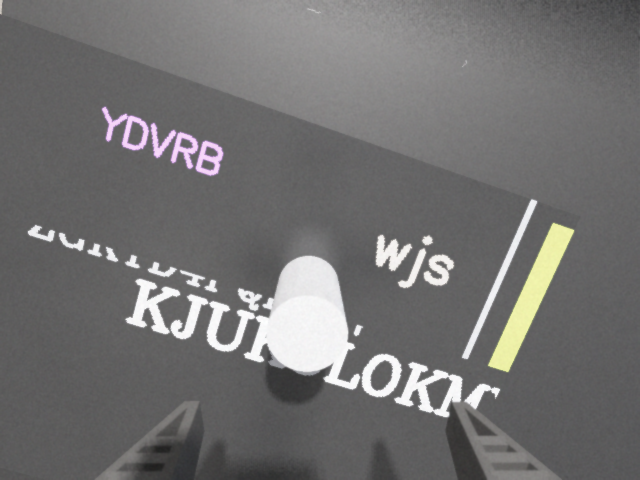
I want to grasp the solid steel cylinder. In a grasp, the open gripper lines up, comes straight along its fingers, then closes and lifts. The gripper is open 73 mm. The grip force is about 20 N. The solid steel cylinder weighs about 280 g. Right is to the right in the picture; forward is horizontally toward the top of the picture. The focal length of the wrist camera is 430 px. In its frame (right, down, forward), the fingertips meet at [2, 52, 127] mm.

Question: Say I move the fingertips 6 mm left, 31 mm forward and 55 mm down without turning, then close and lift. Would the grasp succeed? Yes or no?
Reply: Yes

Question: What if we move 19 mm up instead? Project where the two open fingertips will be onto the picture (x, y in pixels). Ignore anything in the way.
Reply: [183, 463] and [471, 462]

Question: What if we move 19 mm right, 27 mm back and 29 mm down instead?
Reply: [276, 433] and [470, 432]

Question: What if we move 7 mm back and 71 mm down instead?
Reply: [241, 336] and [399, 336]

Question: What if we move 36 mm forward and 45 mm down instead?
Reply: [226, 260] and [417, 261]
